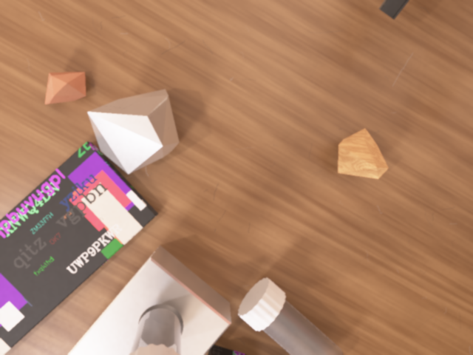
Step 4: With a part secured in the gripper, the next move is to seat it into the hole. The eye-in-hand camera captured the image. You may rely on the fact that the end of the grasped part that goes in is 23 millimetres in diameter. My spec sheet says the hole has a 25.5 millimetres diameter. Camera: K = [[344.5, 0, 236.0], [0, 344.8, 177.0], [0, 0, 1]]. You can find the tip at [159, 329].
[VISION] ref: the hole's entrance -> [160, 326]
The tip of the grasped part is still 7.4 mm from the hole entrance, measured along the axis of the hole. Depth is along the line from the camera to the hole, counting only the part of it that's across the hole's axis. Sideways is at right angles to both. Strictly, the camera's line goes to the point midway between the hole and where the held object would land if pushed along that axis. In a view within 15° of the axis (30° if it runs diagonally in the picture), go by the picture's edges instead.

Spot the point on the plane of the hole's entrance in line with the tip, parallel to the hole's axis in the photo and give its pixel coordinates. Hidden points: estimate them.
[161, 323]
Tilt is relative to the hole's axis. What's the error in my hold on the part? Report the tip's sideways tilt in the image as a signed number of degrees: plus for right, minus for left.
-5.1°
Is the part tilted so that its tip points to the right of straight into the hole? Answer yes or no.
no
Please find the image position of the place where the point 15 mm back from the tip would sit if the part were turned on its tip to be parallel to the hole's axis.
[154, 343]
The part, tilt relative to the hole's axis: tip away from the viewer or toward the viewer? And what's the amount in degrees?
Away, 6.1°
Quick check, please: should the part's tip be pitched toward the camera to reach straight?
Yes
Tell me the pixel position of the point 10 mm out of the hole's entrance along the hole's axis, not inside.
[157, 335]
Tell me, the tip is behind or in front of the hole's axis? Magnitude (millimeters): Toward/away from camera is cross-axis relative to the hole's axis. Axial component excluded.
In front, 1.9 mm
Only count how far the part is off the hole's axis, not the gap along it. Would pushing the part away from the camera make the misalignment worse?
No
